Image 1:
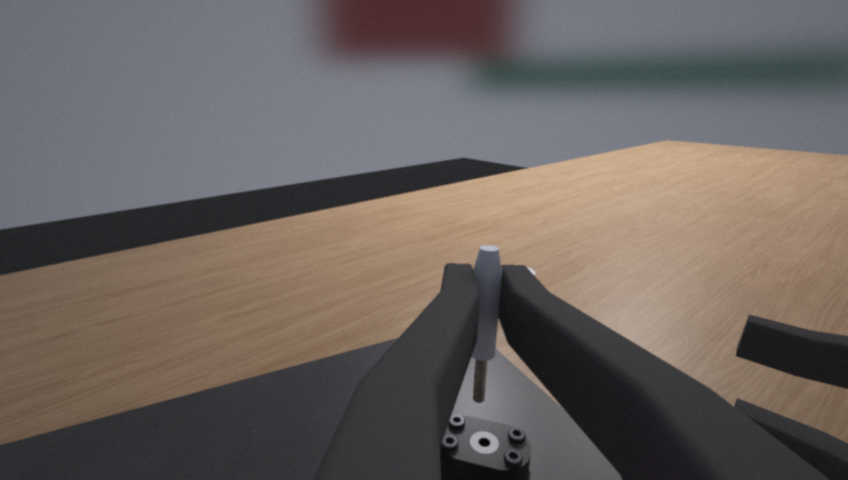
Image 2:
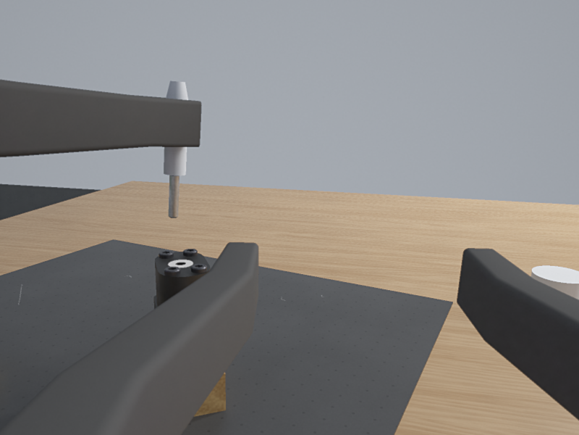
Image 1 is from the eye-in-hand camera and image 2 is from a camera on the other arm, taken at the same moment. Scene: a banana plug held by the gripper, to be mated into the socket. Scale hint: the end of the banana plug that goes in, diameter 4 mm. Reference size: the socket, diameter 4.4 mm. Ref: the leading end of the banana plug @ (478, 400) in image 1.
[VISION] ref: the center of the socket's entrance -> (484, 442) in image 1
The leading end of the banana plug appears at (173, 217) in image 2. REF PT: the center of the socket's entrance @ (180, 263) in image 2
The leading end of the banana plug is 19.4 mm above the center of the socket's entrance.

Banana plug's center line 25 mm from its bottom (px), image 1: (483, 334)
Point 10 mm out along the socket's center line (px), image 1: (485, 419)
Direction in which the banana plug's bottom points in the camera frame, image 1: [-0.02, 0.96, 0.28]
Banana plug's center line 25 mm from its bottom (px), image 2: (175, 156)
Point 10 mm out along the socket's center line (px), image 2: (179, 240)
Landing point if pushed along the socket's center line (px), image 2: (175, 262)
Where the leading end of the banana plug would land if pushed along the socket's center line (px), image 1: (476, 445)
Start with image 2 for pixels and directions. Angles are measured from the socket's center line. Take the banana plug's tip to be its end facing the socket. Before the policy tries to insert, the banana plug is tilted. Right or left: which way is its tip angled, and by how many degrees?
Left, 4.0 degrees
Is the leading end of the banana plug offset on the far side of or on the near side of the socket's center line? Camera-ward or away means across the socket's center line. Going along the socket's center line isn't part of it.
Far side
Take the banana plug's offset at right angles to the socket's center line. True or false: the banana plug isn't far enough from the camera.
False
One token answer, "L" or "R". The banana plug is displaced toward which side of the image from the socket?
L
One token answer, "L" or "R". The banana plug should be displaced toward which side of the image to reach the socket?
R
